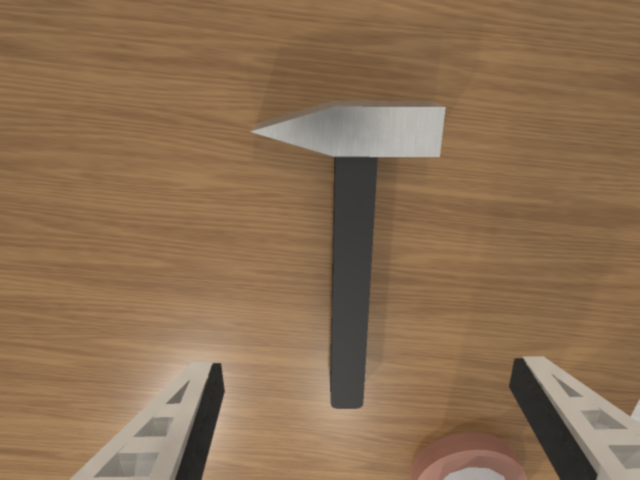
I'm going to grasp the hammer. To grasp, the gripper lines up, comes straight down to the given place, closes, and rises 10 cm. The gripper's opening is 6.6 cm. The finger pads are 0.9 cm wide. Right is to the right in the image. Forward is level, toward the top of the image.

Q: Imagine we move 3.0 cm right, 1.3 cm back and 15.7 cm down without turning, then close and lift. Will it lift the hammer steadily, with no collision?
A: No

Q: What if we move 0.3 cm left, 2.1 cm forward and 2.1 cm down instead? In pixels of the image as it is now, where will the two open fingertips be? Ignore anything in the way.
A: [218, 253] and [478, 249]

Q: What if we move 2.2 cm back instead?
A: [231, 446] and [495, 442]

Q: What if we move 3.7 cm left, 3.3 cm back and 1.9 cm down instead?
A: [120, 420] and [342, 417]

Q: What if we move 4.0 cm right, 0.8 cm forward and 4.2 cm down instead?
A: [377, 263] and [591, 259]

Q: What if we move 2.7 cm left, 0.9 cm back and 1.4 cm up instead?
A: [83, 454] and [398, 449]

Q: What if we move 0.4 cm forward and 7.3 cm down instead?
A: [259, 236] and [436, 232]

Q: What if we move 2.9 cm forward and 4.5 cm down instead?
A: [244, 194] and [467, 190]
